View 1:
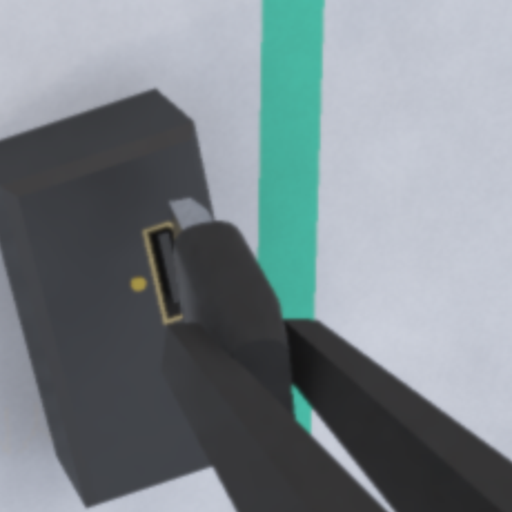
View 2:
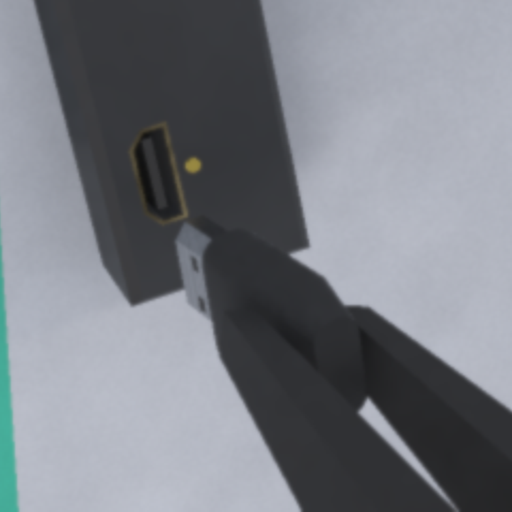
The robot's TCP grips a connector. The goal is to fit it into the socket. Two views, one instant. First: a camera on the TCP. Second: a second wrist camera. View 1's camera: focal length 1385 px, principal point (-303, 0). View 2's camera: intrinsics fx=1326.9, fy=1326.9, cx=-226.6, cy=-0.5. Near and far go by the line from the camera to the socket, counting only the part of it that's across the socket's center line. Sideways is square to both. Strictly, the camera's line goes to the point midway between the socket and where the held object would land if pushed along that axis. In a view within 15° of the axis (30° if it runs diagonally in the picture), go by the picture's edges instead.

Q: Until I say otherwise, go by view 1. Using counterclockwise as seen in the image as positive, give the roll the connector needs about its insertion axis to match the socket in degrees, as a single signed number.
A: 4

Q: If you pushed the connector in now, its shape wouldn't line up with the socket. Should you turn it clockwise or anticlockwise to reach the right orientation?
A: Turn it anticlockwise.

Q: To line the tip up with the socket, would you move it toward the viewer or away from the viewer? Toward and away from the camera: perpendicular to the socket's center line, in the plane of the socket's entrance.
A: away

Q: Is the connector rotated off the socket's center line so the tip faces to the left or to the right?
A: right

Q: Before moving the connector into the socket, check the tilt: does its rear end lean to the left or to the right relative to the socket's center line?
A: left
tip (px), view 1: (192, 244)
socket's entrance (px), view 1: (173, 271)
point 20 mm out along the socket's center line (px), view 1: (243, 349)
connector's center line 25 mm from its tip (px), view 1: (251, 363)
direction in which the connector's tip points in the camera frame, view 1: [0.07, -0.37, 0.92]
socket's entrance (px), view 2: (156, 176)
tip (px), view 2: (195, 265)
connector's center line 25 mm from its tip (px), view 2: (315, 351)
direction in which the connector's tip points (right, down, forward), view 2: [-0.27, -0.21, 0.94]
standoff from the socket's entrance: 9.2 mm
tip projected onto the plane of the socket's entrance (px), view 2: (168, 233)
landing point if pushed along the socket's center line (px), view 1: (162, 212)

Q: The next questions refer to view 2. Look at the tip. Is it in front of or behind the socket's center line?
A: behind
